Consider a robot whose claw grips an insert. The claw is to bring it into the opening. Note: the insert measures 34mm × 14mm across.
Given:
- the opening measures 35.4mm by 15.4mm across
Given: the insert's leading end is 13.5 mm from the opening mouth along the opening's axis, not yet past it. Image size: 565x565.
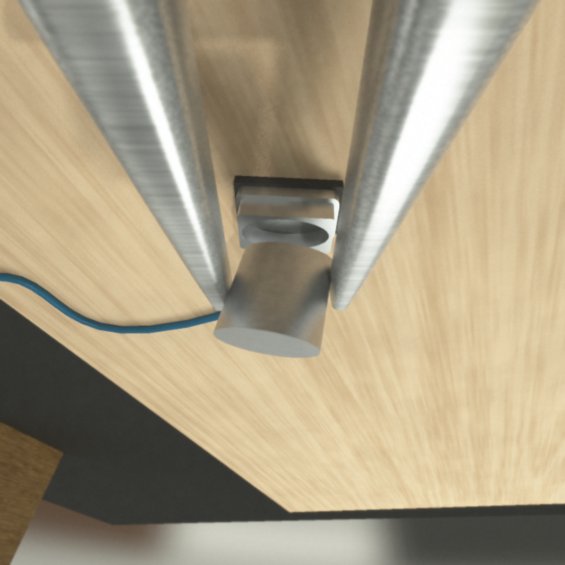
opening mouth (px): [285, 234]
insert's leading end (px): [288, 256]
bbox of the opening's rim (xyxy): [242, 219, 328, 248]
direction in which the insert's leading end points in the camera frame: [0.19, -0.74, 0.64]
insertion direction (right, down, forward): [0.07, -0.75, 0.66]
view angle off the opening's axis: 41.4°
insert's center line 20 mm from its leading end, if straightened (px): [285, 298]
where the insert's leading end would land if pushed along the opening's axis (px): [290, 233]
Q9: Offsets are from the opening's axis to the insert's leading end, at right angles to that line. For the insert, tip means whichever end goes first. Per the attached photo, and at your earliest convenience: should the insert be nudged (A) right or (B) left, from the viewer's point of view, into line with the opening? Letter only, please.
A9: B
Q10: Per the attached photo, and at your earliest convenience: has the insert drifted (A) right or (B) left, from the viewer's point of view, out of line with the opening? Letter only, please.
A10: A
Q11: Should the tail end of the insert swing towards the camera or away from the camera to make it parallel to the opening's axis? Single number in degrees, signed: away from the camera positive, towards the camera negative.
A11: -0.6
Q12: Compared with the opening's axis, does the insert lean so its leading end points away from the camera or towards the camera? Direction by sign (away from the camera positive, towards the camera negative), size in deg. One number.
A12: -0.6
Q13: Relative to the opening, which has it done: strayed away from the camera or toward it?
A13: toward
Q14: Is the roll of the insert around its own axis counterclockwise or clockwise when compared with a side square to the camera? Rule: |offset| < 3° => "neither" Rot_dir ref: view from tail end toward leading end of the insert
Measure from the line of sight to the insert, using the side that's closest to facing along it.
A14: counterclockwise
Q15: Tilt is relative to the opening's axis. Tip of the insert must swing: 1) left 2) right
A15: 1
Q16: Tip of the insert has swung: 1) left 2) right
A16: 2
